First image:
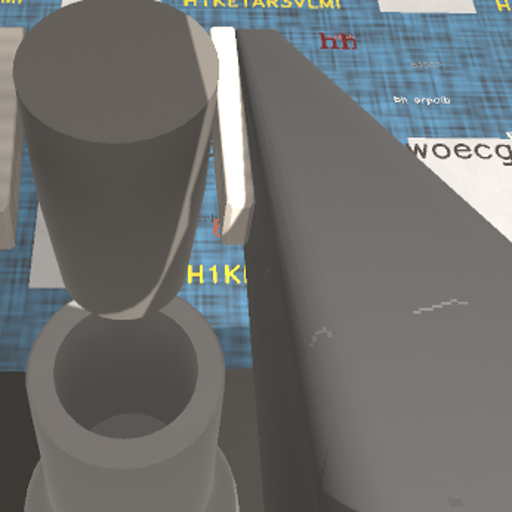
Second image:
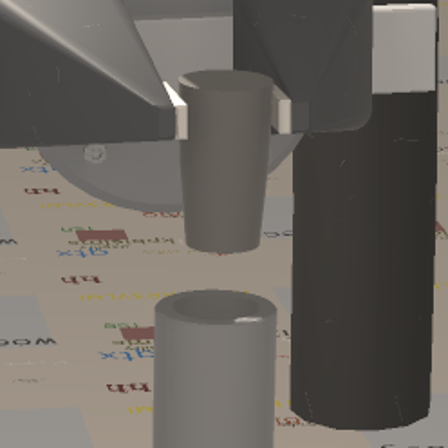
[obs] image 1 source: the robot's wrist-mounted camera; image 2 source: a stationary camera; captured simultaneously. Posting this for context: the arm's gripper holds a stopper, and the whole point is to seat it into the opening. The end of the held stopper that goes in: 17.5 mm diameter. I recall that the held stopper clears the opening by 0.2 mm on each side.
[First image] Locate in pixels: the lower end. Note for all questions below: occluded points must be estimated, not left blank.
(124, 263)

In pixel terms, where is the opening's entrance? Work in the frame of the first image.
(126, 368)

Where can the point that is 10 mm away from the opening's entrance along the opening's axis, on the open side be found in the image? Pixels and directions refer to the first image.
(124, 328)

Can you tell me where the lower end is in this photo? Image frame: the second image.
(222, 243)

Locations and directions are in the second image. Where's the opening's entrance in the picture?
(215, 306)

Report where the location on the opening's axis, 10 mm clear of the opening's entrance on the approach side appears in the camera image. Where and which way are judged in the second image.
(216, 258)

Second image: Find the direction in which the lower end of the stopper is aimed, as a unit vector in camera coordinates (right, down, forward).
[-0.04, 0.96, 0.26]

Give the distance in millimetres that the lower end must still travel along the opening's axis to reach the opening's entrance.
14.8 mm

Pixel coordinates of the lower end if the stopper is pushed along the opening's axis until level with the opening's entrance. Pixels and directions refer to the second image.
(221, 315)

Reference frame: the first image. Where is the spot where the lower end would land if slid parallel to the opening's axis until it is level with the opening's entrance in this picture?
(127, 326)

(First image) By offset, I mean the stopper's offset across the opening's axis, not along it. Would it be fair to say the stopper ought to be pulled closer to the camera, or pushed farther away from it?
pulled

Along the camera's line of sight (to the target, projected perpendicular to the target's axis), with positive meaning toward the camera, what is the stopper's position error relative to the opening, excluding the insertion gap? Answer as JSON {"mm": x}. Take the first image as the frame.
{"mm": -5.7}
